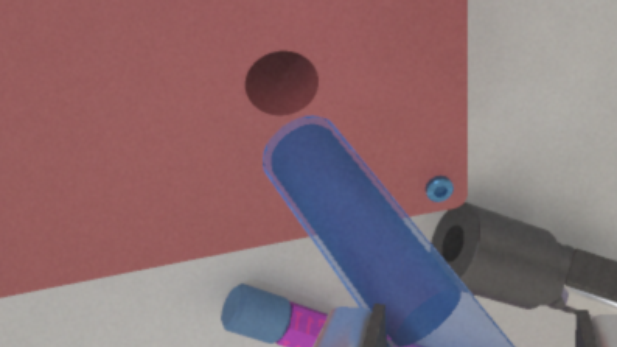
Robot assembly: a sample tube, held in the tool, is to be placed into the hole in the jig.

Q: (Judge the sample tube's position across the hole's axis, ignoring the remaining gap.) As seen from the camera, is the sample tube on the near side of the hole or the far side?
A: near
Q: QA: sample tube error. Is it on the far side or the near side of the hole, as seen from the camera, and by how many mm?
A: Near side, 2.0 mm
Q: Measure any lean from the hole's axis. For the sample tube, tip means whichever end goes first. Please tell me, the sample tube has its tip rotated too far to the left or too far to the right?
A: Too far to the left.
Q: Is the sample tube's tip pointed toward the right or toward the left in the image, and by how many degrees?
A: Toward the left, 19°
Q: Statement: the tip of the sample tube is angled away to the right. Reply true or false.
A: false
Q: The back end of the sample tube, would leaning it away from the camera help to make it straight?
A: No
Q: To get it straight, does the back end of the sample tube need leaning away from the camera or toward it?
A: Toward the camera
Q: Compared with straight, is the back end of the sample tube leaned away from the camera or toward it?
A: Away from the camera
